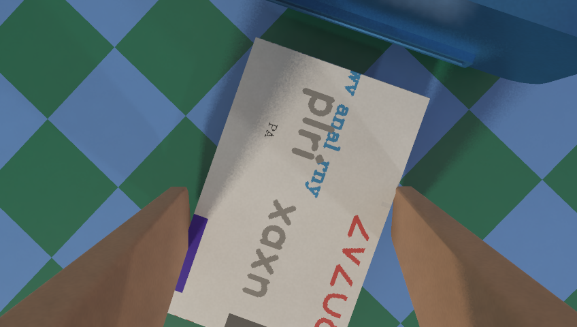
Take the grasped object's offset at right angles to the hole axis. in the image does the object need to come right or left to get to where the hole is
right

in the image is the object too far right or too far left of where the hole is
too far left

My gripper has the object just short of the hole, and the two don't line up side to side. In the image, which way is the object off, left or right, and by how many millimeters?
Left, 3 mm

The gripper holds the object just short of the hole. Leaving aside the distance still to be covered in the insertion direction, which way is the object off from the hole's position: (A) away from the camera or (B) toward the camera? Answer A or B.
A

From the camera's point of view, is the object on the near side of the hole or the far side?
The far side.
